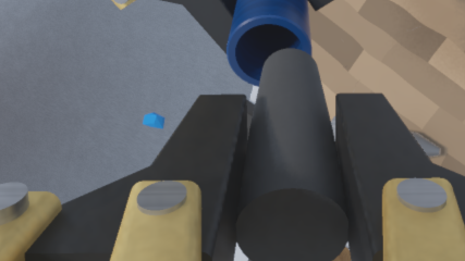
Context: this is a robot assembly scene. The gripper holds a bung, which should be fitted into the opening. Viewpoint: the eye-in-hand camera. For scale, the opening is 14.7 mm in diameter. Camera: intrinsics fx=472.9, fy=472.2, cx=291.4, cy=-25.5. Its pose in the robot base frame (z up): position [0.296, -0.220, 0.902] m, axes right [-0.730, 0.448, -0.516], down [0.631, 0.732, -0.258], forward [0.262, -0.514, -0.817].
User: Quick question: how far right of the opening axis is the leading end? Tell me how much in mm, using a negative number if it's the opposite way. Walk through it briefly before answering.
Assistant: Leading end at [290, 72], opening at [269, 53]
Gap along the axis ≈ 7.7 mm
Pushed straight in, it lands at [290, 52]
Its miss has a component of 20.9 px right
Scale that way ≈ 4.67 px/mm
Offset = 20.9 / 4.67 = 4.5 mm
Final answer: 4.5
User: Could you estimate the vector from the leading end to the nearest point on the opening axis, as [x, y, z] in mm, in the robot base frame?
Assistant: [3.6, -1.8, 2.1]
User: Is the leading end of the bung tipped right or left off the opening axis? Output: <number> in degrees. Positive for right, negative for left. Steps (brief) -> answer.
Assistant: Leading end at [290, 72]
30 mm back along its center line: [291, 190]
If it were straight, that would be at [291, 196]
The difference has a component of 0.3 px right
At about 7.12 px/mm, that's 0.3 / 7.12 = 0.0 mm
Its rear end leans asin(0.0 / 30) = 0° that way
Final answer: 0
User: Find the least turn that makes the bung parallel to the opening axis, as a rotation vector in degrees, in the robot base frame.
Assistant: [-1, 1, -1]
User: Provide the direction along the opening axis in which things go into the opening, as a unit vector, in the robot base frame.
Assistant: [0.00, -0.76, -0.65]
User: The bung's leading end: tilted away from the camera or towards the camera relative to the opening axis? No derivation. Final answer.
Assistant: Away
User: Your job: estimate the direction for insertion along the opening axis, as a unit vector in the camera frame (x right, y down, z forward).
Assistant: [-0.01, -0.39, 0.92]
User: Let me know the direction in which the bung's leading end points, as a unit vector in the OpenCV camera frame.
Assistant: [-0.01, -0.36, 0.93]
